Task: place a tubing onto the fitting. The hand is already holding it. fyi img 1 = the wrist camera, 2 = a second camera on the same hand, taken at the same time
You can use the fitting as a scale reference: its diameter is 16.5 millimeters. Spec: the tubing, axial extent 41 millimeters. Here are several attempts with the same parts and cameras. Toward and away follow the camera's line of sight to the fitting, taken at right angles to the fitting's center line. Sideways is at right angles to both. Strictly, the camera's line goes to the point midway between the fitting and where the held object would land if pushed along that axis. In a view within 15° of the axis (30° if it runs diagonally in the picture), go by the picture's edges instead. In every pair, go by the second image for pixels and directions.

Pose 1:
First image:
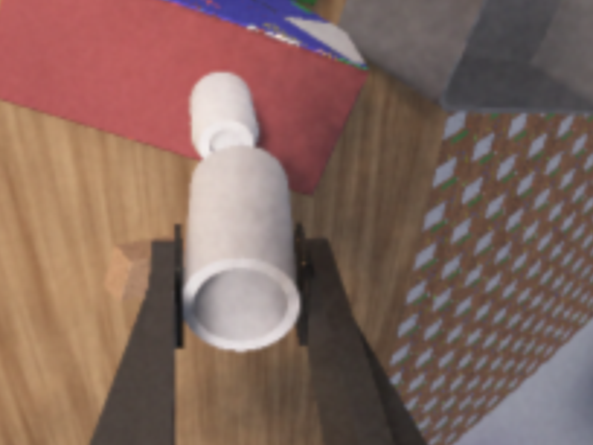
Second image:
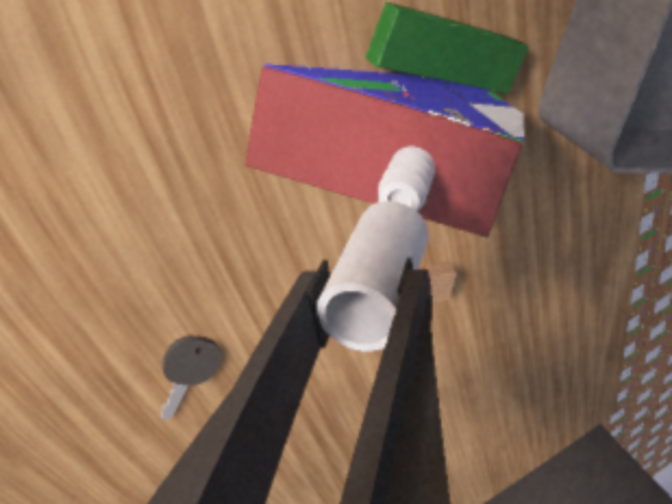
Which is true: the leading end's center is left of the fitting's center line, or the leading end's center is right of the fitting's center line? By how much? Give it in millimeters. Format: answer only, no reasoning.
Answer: Right, 2.0 mm
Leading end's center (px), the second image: (393, 231)

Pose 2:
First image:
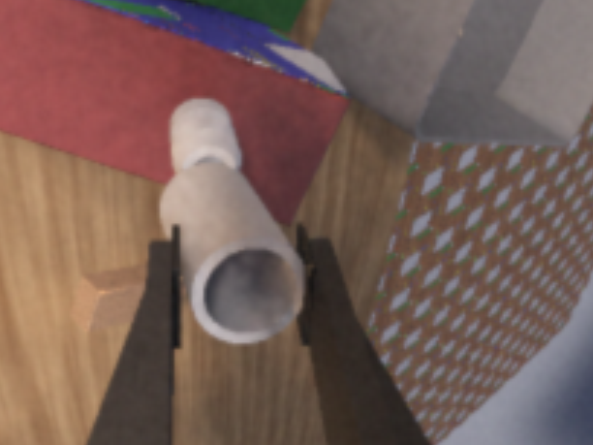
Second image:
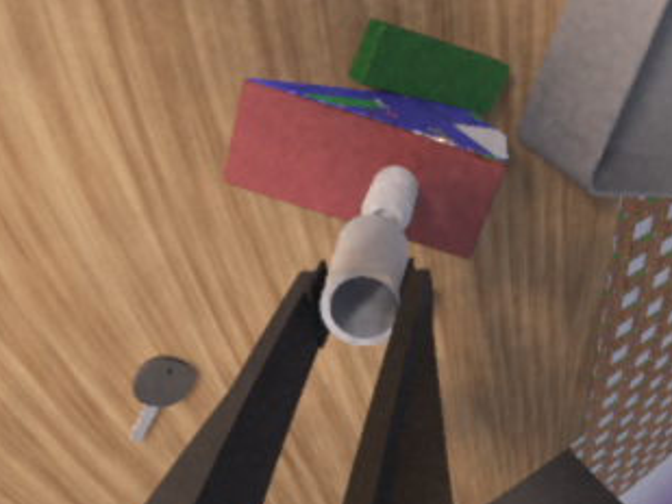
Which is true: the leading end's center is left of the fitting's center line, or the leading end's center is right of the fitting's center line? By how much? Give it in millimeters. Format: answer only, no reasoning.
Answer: Left, 0.5 mm
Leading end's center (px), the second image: (372, 246)

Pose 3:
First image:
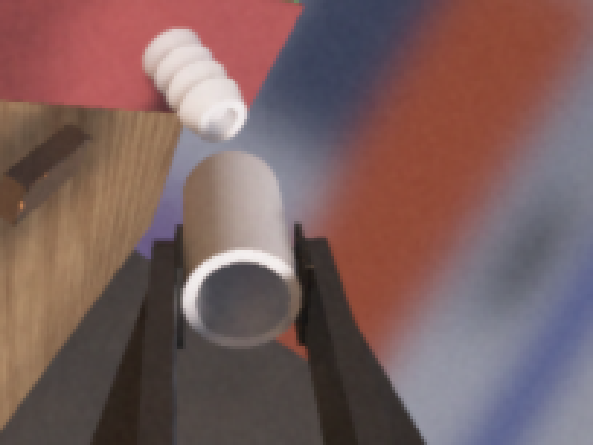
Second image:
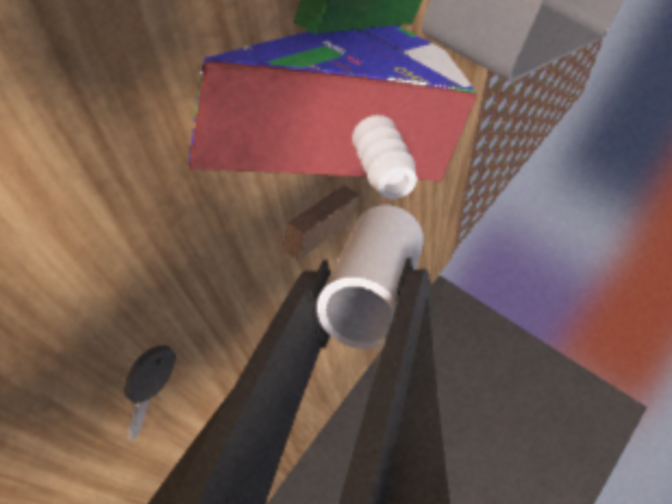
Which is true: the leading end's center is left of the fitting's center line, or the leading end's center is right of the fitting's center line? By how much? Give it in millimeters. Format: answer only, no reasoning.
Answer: Left, 9.5 mm
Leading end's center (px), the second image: (388, 237)

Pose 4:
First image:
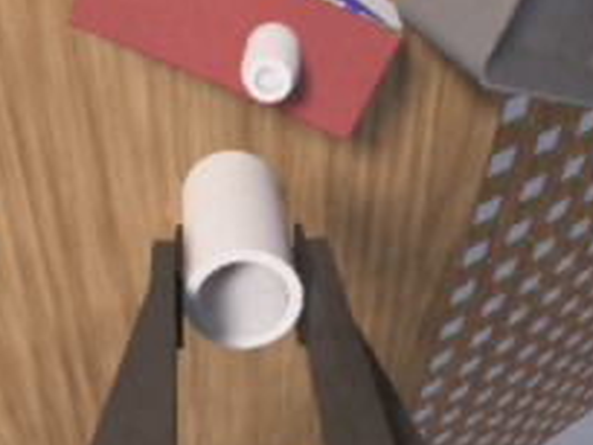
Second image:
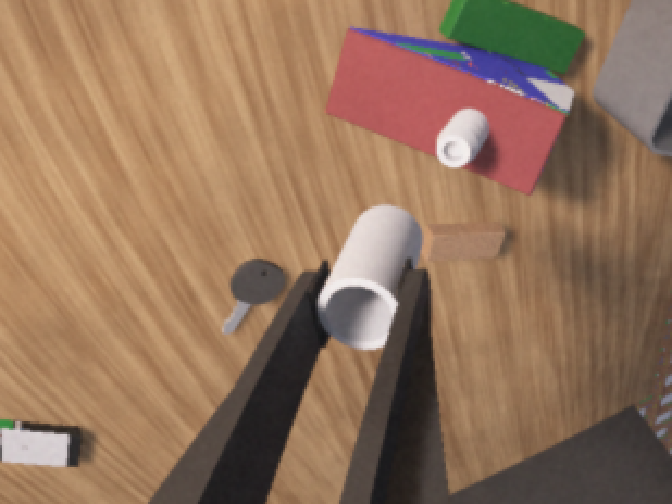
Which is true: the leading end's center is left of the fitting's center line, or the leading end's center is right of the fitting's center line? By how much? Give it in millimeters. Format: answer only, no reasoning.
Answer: Left, 4.6 mm
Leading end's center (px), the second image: (388, 237)
